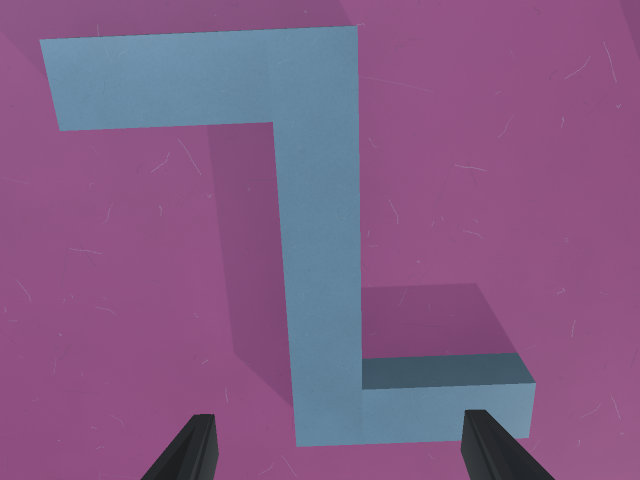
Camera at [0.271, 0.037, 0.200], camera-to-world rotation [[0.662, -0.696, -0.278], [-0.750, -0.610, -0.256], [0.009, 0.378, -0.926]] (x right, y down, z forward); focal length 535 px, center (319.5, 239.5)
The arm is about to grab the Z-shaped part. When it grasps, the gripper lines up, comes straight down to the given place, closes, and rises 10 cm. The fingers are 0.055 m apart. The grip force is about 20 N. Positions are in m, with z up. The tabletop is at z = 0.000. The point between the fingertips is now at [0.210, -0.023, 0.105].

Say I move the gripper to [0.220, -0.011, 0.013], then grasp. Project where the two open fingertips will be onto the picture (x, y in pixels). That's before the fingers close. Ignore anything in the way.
[248, 224] and [395, 222]

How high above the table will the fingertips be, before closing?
0.013 m

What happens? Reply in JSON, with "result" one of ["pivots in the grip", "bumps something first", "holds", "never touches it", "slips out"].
{"result": "holds"}

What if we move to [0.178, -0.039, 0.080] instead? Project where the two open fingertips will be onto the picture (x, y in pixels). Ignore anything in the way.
[208, 468] and [396, 464]

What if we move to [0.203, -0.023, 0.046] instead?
[233, 320] and [399, 318]

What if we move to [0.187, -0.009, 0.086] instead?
[134, 409] and [344, 406]
